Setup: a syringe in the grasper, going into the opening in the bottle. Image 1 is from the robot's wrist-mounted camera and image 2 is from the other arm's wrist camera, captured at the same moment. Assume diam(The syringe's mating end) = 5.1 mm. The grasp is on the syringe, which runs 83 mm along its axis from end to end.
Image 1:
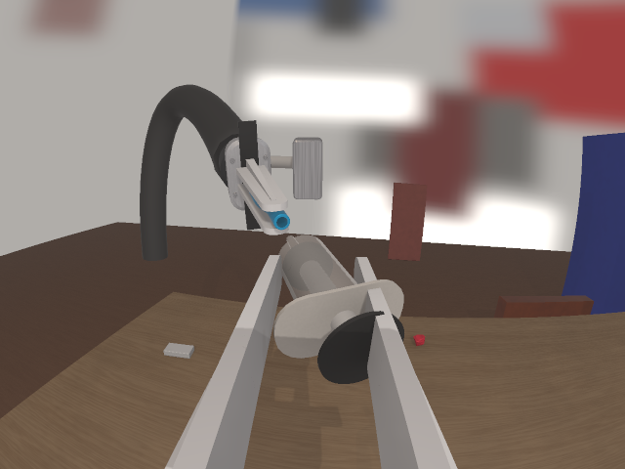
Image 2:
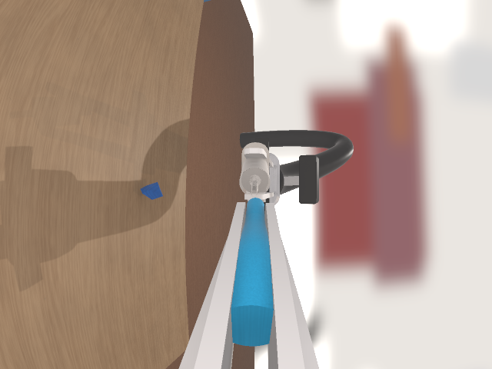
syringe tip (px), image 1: (290, 239)
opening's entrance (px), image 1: (282, 222)
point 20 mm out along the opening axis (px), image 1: (290, 235)
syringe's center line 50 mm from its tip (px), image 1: (324, 292)
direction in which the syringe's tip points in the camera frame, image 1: [-0.31, -0.38, 0.87]
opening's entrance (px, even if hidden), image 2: (255, 205)
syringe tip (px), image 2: (254, 193)
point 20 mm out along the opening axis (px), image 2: (255, 193)
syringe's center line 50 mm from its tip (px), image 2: (255, 172)
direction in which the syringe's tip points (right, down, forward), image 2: [-0.05, 0.32, -0.95]
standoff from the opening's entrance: 22.3 mm
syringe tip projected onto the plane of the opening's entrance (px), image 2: (253, 206)
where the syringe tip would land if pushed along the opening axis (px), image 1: (280, 224)

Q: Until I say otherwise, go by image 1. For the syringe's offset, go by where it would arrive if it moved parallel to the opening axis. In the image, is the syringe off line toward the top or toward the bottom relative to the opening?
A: Toward the bottom

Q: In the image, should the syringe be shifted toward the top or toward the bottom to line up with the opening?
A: Toward the top
